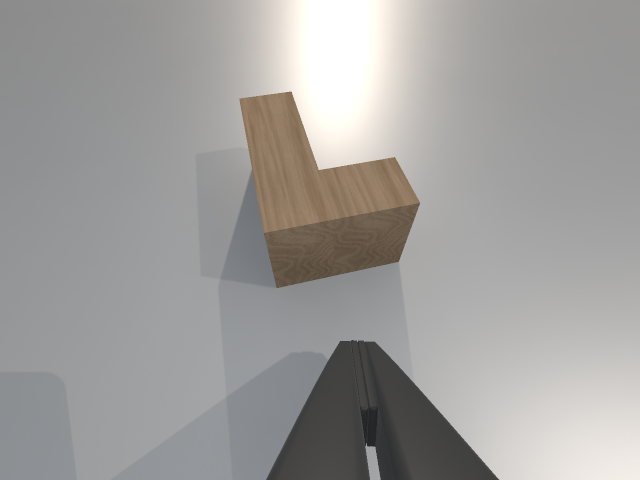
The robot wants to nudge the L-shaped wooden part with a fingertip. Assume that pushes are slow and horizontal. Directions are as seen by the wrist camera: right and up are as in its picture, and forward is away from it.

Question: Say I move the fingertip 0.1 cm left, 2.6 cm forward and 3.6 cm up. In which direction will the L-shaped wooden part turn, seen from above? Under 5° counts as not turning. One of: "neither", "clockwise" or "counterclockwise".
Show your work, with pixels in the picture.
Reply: The push goes from [356, 355] to [345, 232].
In the picture, it goes mostly up.
The center of mass is at [304, 193]. Projected to the push's height, it's at [305, 199].
The push's line passes right of the center of mass.
Pushing up, right of the center of mass, turns it counterclockwise.
Answer: counterclockwise

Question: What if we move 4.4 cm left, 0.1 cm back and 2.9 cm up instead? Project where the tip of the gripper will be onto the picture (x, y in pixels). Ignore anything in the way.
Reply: [204, 254]
